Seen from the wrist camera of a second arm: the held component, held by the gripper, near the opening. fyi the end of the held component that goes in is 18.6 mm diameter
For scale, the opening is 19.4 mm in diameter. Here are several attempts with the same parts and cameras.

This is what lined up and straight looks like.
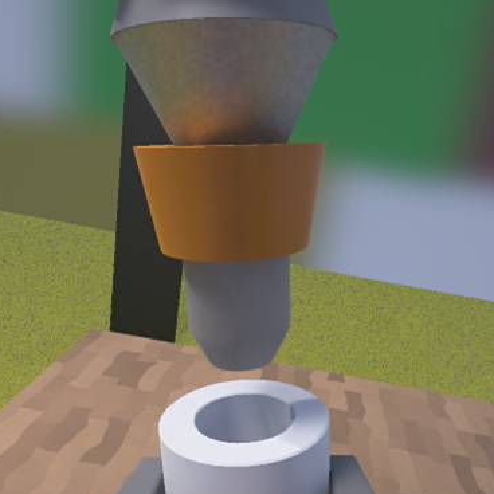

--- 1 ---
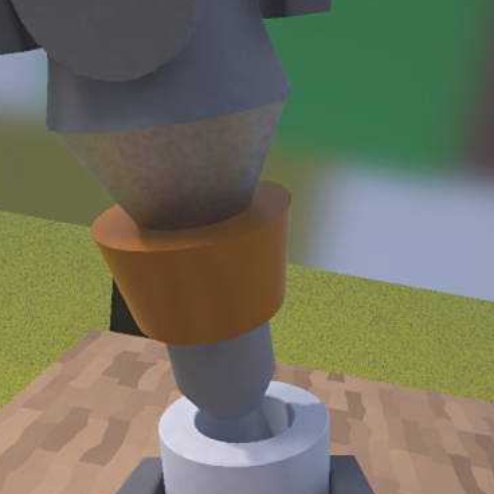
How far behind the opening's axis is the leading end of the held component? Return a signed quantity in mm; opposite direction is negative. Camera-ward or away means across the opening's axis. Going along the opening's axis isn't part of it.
-0.2
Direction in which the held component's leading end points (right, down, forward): [0.11, 0.86, 0.50]
